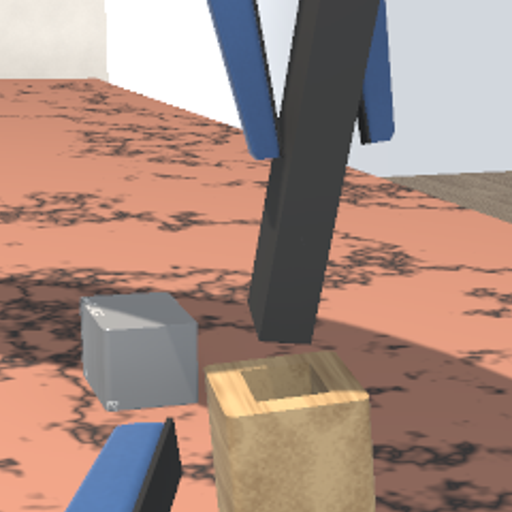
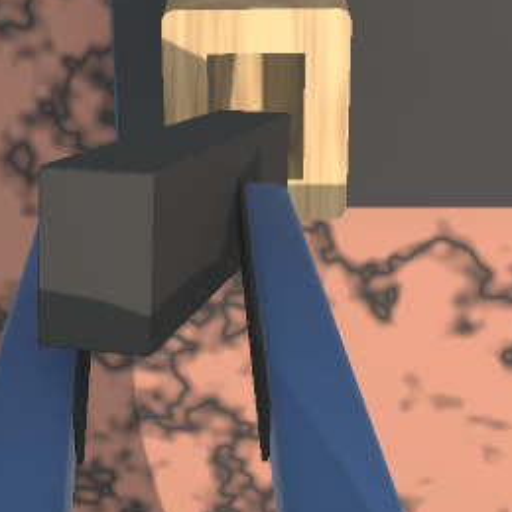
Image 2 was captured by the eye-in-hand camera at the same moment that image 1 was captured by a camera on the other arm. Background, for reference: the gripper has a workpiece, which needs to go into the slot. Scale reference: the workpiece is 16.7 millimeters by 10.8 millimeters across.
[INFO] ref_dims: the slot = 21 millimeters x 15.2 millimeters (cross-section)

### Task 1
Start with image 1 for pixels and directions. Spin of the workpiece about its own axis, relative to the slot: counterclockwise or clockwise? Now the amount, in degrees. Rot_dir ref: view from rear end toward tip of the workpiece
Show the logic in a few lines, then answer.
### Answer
Across its tip, its midline runs from (252, 321) to (303, 325)
Matched to the slot, that would run from (252, 322) to (303, 325)
So it's rolled about 1° clockwise
So: clockwise, 1°
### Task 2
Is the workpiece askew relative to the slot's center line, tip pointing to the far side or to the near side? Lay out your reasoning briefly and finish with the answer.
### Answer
If it were straight, the workpiece would be seen about 74° from end-on
It's seen about 62° from end-on
Its rear end leans 74 - 62 = 12° to the near side, so its tip points to the far side
So: far side
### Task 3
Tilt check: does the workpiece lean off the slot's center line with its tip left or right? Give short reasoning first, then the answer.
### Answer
Tip at (278, 323)
50 mm back along its center line: (320, 96)
If it were straight, that would be at (258, 79)
The difference has a component of 59.4 px right
At about 5.21 px/mm, that's 59.4 / 5.21 = 11.4 mm
Its rear end leans asin(11.4 / 50) = 13° that way, so its tip points left
So: left
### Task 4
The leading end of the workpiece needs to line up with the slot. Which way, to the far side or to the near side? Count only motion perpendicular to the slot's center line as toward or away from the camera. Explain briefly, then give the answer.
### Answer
Image 1: tip at (278, 323), slot at (283, 381)
Image 2: tip at (252, 166), slot at (256, 118)
Let g be the gap along the axis, d the offset away from image 1's camera, and s the offset to the right in image 1
s ≈ -0.1 mm
In image 1 it looks 12.1 mm out along the axis: 0.95 g + 0.32 d = 12.1
In image 2 it looks 7.3 mm out along the axis: 0.32 g + 0.94 d - 0.16 s = 7.3
Solving: g = 11.4 mm, d = 3.9 mm
So: near side
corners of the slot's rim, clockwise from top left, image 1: (239, 371), (309, 362), (330, 392), (255, 402)
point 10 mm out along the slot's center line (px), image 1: (280, 335)
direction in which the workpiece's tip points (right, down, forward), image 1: [-0.24, 0.84, 0.48]
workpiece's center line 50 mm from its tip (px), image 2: (164, 219)
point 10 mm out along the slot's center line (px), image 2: (256, 139)
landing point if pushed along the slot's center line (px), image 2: (252, 140)
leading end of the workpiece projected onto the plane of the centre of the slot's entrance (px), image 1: (282, 375)
